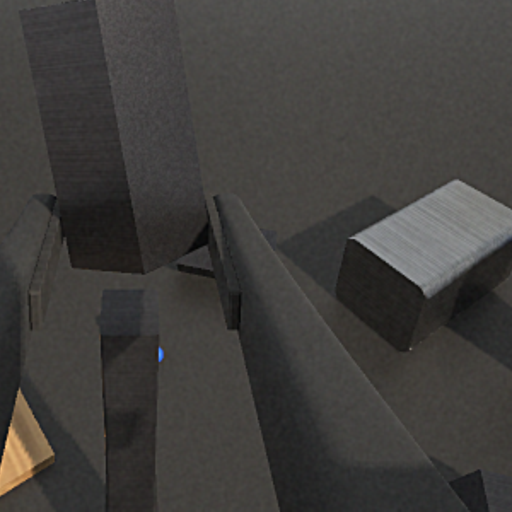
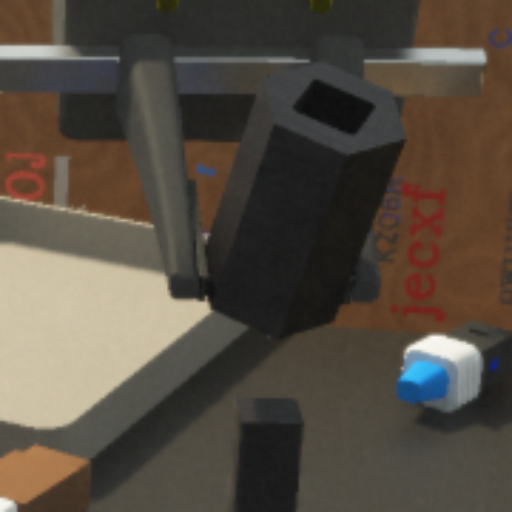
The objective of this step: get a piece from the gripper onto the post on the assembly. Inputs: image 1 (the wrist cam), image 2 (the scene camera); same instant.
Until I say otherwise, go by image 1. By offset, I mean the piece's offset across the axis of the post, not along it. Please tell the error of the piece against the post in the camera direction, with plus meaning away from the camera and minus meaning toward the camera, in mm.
-3.7 mm

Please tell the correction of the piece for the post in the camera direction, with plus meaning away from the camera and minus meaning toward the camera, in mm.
+3.7 mm

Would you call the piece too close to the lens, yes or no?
Yes

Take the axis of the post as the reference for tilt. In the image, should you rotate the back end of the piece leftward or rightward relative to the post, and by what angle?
Rightward, 9.6°

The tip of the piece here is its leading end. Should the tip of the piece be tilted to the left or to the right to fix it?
The tip should be tilted to the left.

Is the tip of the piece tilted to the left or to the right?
The tip is tilted to the right.

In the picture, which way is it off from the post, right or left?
right

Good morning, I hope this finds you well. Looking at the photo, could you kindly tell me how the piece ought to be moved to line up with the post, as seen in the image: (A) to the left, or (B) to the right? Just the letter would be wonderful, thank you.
A

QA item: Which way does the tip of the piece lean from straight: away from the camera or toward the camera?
The tip leans 19.2° toward the camera.

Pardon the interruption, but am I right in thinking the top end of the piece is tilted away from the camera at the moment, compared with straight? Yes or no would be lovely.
Yes

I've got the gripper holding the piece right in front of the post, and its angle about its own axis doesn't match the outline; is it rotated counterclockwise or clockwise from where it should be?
It's rotated 25.2° clockwise from where it should be.
